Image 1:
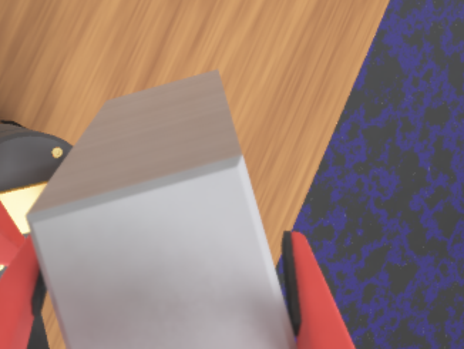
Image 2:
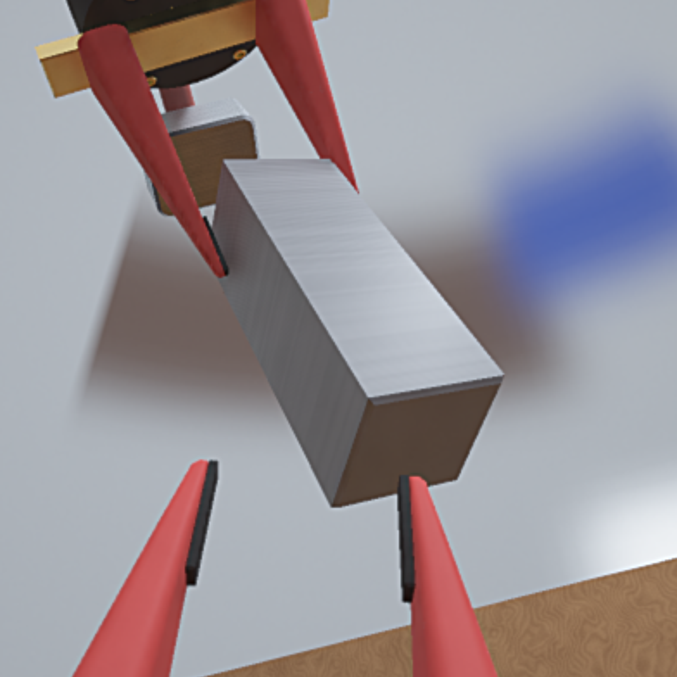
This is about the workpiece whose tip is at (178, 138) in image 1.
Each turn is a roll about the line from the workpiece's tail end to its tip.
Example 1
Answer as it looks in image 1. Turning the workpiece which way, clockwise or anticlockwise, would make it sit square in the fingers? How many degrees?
clockwise, 20 deg

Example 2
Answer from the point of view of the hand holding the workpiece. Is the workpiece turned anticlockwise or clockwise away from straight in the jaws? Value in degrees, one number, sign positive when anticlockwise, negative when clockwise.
20
